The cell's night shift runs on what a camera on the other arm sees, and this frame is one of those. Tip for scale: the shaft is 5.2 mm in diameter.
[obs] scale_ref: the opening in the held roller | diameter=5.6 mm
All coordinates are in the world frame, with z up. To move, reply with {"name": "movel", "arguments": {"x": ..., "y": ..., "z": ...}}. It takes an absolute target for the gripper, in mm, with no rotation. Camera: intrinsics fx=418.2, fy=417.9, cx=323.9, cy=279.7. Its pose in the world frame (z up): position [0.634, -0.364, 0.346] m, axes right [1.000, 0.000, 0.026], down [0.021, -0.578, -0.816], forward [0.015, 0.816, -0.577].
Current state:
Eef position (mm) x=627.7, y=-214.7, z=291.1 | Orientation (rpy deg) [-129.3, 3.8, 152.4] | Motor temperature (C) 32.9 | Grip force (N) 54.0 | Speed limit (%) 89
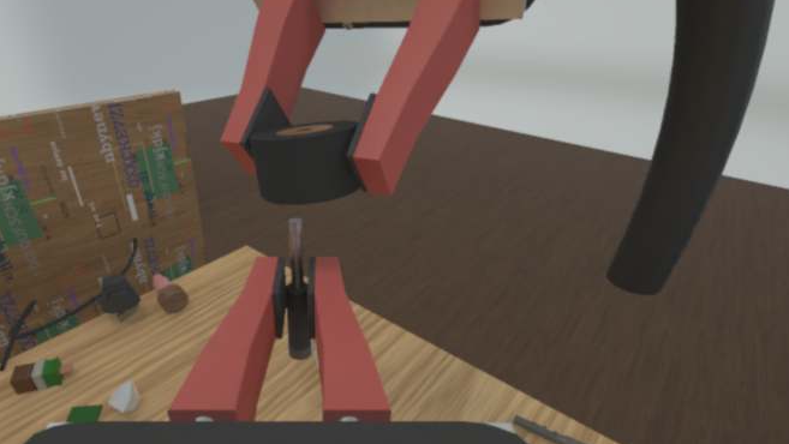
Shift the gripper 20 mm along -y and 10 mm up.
{"name": "movel", "arguments": {"x": 627.7, "y": -234.7, "z": 301.1}}
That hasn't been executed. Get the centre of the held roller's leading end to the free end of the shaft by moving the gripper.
{"name": "movel", "arguments": {"x": 621.4, "y": -220.5, "z": 280.7}}
